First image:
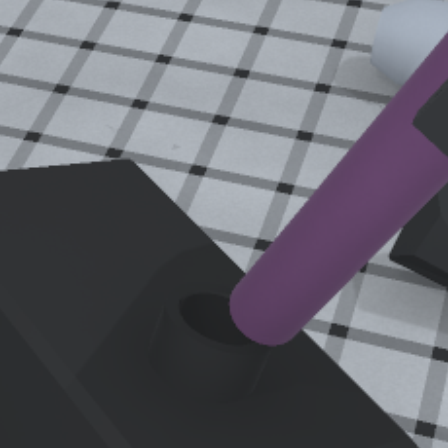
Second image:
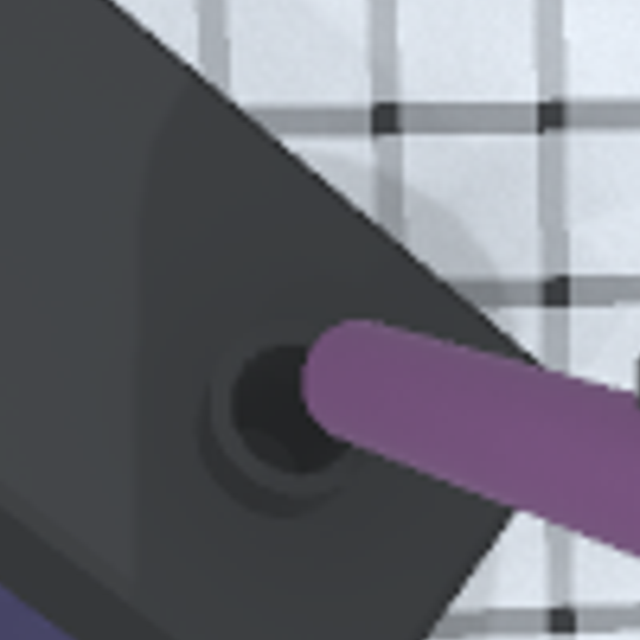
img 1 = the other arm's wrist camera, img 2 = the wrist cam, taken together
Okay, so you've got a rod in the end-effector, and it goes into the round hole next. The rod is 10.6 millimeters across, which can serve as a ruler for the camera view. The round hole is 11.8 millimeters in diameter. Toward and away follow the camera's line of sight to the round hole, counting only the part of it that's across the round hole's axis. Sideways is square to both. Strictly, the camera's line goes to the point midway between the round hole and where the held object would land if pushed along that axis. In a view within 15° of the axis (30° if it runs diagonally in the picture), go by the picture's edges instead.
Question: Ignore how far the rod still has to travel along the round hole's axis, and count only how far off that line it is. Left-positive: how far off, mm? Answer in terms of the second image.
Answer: -5.1 mm

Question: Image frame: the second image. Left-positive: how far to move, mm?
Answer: 5.1 mm

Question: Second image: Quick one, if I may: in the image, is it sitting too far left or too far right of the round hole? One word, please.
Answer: right

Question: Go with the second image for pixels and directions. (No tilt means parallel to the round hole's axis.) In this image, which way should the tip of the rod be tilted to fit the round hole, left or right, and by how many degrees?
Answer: Right, 12 degrees

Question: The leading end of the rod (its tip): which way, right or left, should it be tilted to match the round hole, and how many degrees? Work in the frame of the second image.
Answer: Right, 12°

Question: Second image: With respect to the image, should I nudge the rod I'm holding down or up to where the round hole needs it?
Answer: down

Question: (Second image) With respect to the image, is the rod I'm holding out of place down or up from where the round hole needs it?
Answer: up

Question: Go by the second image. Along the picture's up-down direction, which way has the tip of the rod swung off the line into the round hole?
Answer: Upward

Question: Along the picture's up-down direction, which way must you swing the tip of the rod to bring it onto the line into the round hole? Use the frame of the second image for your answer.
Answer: Downward

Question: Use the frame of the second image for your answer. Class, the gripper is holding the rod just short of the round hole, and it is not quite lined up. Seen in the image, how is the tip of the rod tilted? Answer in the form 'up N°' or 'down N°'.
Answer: up 23°
